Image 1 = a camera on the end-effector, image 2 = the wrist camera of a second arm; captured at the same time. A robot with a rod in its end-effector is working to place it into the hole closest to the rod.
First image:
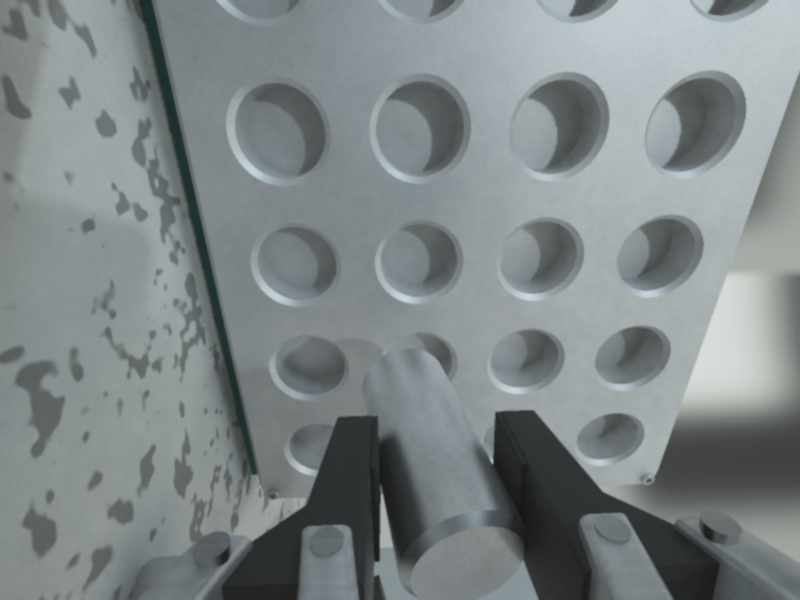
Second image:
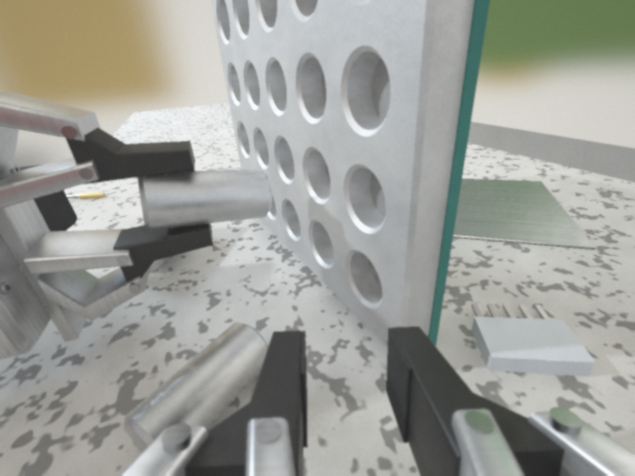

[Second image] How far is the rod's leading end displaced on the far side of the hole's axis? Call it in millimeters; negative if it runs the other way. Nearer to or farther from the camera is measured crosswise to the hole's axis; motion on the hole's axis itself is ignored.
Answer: 13.2

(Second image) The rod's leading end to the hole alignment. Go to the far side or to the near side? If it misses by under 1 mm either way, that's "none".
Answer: near side

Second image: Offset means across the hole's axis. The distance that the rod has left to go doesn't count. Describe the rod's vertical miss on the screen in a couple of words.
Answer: Too far down

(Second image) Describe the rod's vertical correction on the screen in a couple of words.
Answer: Move it up

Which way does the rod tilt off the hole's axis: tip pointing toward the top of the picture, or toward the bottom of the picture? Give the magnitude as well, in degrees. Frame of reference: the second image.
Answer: 9° down

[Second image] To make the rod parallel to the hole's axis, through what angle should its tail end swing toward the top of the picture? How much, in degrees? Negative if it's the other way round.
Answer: -9

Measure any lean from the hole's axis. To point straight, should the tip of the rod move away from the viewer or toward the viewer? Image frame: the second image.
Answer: toward

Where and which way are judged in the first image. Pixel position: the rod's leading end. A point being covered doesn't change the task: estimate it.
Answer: (402, 380)

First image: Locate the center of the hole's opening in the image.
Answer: (418, 366)

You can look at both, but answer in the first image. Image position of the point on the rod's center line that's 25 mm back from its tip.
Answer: (424, 441)

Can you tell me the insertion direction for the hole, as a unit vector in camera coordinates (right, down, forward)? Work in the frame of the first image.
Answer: [-0.04, -0.42, 0.91]

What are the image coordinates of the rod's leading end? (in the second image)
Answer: (264, 193)

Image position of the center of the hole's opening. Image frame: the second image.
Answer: (315, 176)

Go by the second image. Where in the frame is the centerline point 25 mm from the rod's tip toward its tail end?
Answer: (214, 196)

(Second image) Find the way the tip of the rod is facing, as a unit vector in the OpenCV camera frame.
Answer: [0.87, -0.13, 0.48]

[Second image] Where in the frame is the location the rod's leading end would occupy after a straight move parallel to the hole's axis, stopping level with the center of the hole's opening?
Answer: (306, 183)

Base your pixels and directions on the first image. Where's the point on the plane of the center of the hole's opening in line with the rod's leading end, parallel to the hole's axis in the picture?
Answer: (399, 339)

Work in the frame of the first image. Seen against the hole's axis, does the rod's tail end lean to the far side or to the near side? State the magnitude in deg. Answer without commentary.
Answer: 1° to the far side
